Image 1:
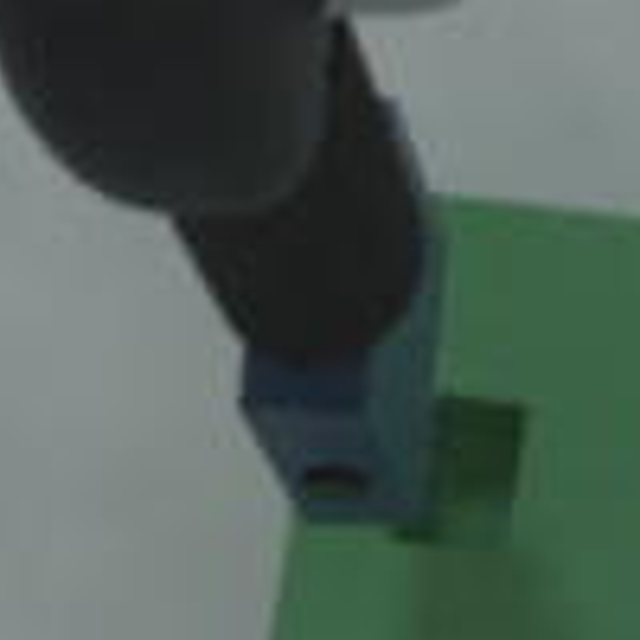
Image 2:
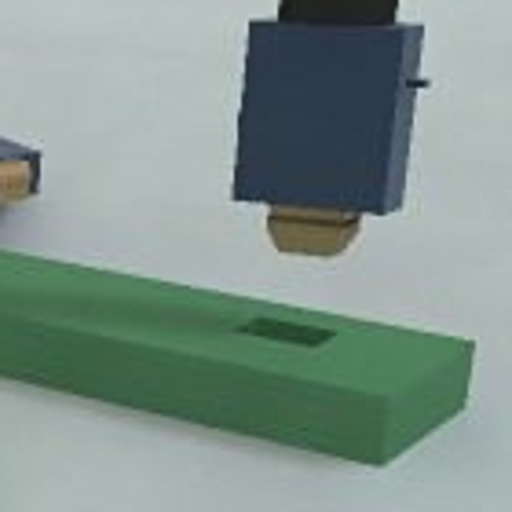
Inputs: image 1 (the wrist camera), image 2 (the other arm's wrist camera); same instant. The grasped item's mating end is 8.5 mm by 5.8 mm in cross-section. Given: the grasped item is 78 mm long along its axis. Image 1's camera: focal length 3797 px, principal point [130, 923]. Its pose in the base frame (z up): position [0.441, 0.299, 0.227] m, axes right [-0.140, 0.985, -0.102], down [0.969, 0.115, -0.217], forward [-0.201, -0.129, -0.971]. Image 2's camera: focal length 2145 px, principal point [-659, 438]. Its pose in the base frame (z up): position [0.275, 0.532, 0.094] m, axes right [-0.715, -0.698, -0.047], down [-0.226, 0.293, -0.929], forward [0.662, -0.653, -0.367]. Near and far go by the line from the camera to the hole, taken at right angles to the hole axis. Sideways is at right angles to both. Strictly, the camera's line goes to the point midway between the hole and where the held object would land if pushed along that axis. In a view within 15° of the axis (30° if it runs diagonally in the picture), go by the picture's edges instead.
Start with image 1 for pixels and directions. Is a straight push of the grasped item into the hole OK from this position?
Not yet. Tilt the grasped item's rear end 6 degrees right, pivoting on its tip. Roll it 3 degrees clockwise, as seen from its rear end. Move the grasped item 4 mm right and 1 mm closer to the camera. Then guide it straight in.
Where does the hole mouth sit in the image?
[460, 472]
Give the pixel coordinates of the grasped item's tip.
[390, 412]
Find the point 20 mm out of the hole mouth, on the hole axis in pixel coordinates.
[453, 352]
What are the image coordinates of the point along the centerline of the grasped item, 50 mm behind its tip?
[234, 73]
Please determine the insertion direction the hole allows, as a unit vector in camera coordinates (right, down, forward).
[0.10, 0.22, 0.97]
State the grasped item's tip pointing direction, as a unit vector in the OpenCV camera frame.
[0.21, 0.18, 0.96]
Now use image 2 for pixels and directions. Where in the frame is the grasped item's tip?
[310, 252]
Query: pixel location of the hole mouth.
[286, 332]
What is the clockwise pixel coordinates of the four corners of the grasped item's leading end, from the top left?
[278, 252], [291, 247], [342, 253], [330, 258]
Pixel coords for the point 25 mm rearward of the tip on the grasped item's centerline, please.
[334, 36]
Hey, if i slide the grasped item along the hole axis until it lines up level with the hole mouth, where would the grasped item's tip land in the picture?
[301, 323]
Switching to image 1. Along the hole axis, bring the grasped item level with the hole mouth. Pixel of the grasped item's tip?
[395, 462]
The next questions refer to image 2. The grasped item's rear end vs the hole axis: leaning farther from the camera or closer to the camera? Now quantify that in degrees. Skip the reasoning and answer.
farther, 6 degrees
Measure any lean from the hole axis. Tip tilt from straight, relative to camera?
6° toward the camera.
